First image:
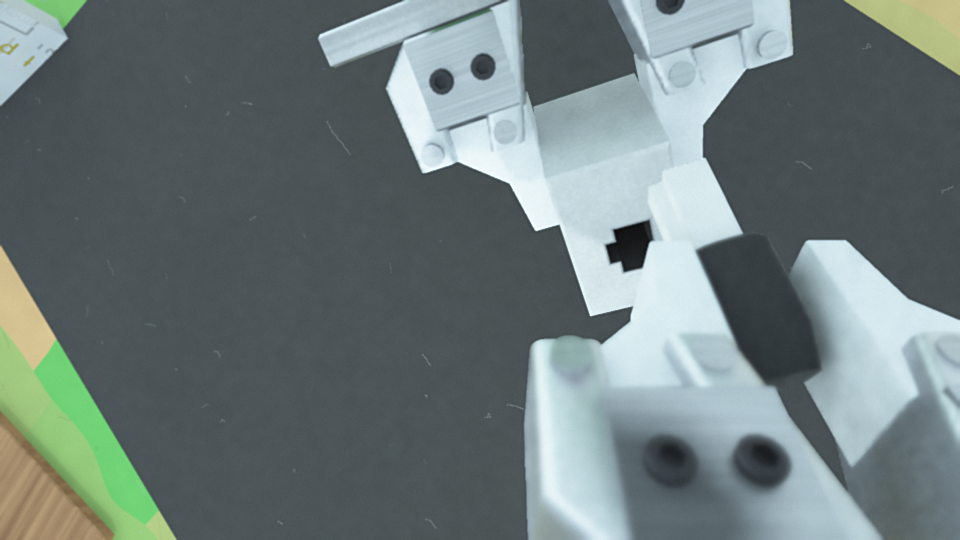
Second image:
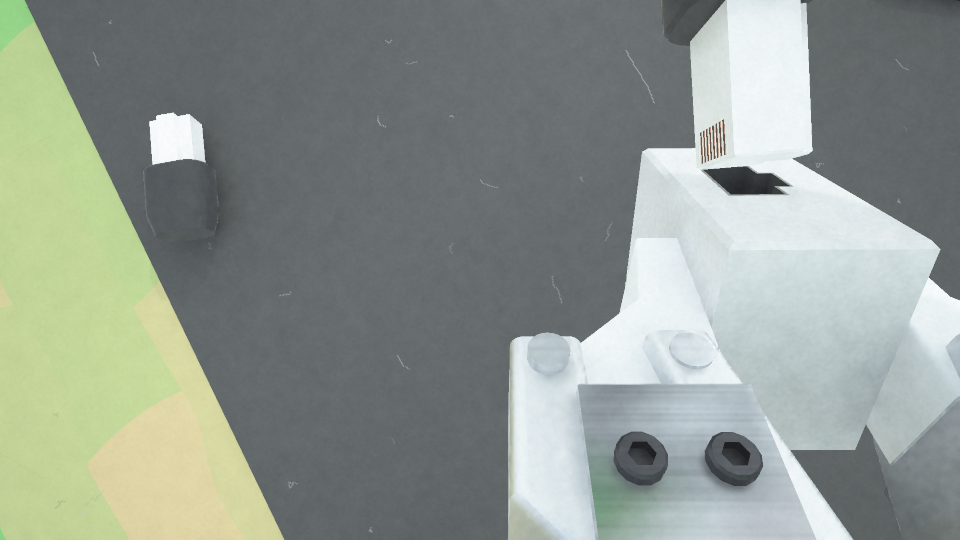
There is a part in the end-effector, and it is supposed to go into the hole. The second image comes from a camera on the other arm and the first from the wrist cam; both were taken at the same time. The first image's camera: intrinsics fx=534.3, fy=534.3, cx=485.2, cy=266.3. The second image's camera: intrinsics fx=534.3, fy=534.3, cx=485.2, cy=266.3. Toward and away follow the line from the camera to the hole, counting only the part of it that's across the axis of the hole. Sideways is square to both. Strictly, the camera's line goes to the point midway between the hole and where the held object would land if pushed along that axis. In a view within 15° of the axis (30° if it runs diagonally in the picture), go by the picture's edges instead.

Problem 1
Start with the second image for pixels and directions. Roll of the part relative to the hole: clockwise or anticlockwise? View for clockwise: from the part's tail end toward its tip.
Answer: clockwise

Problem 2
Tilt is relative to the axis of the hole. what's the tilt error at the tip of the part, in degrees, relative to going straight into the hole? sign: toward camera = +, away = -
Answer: +20°

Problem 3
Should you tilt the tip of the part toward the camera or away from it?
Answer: away

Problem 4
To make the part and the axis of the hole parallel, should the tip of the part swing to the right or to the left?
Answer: left

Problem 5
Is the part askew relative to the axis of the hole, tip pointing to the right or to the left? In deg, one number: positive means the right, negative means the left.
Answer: 14

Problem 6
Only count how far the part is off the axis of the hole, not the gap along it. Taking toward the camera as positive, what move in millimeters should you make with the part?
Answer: -20.7 mm

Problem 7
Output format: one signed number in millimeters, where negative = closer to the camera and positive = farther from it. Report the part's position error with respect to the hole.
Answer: -20.7
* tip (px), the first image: (680,183)
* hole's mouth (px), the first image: (636,247)
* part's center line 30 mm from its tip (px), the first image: (759,354)
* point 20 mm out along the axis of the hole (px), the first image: (660,319)
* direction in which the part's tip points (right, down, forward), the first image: [-0.21, -0.87, 0.44]
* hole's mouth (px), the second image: (739,179)
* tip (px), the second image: (745,161)
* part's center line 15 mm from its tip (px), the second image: (738,16)
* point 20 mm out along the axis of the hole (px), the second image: (772,28)
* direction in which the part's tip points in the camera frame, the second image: [0.08, 1.00, 0.06]
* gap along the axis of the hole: 8.4 mm
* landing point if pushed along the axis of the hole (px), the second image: (729,233)
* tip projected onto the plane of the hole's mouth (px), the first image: (667,157)
